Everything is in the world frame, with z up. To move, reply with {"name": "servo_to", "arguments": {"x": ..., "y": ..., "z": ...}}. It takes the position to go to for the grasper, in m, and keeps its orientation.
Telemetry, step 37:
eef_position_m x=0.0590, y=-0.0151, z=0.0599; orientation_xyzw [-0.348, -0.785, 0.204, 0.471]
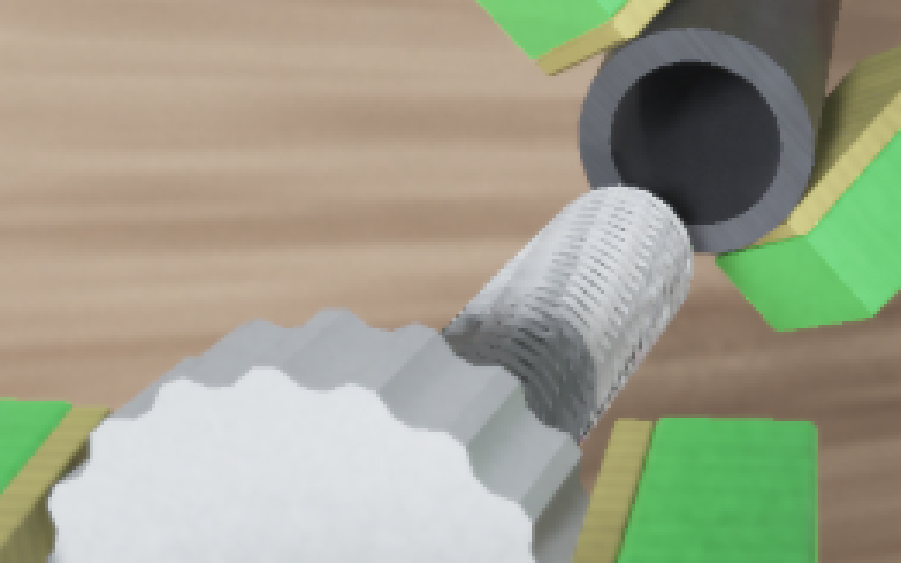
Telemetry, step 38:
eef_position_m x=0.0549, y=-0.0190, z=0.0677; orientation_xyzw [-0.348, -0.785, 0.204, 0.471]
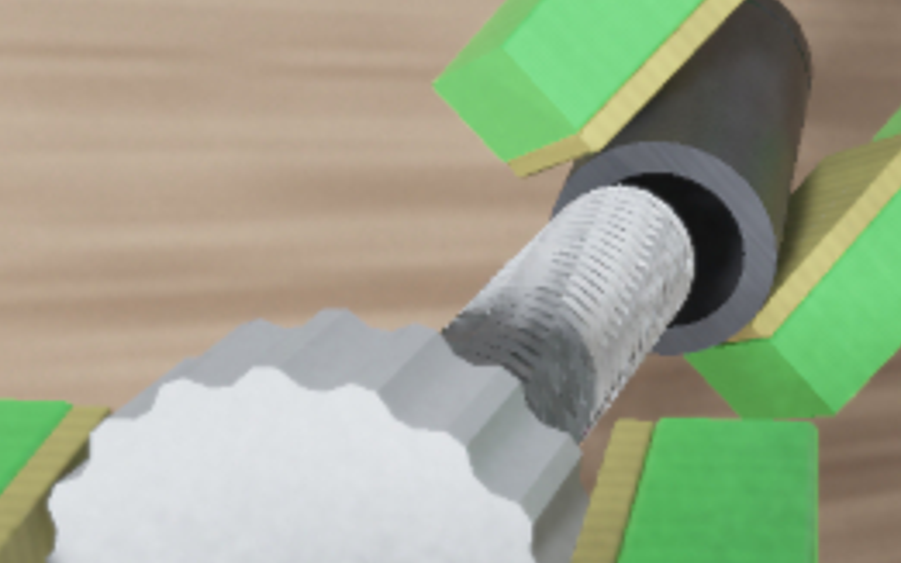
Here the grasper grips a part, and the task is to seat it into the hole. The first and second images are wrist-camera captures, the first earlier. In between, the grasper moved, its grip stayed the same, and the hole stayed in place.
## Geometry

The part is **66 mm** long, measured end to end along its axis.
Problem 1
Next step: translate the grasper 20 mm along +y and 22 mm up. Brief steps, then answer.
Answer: Now at x=0.0549, y=-0.0190, z=0.0677
Move by x=0.0000, y=0.0200, z=0.0220
x: 0.0549 + 0.0000 = 0.0549
y: -0.0190 + 0.0200 = 0.0010
z: 0.0677 + 0.0220 = 0.0897
Answer: {"name": "servo_to", "arguments": {"x": 0.0549, "y": 0.0010, "z": 0.0897}}

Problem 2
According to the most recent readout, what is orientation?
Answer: [-0.348, -0.785, 0.204, 0.471]
